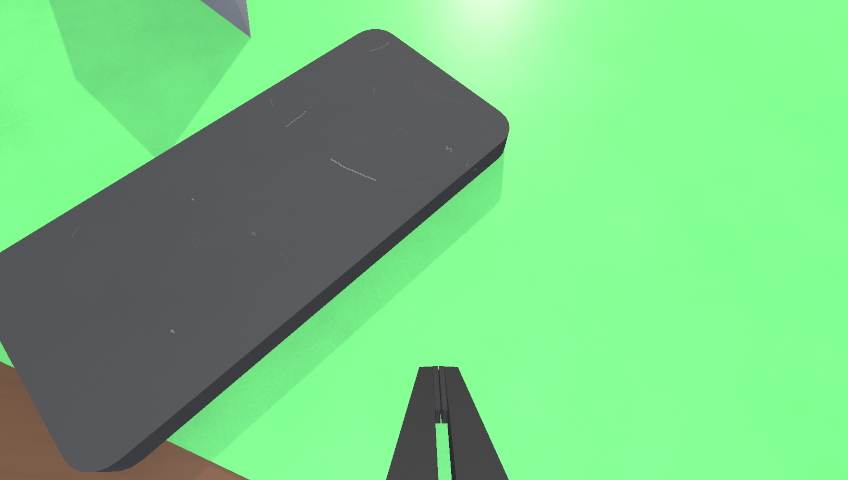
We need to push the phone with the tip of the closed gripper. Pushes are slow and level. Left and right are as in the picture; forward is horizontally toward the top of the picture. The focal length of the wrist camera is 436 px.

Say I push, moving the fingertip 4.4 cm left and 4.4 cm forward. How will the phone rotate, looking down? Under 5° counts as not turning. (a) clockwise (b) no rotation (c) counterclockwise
b

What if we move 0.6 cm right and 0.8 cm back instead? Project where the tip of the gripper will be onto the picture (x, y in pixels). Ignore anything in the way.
[461, 402]

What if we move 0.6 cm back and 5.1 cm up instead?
[449, 353]
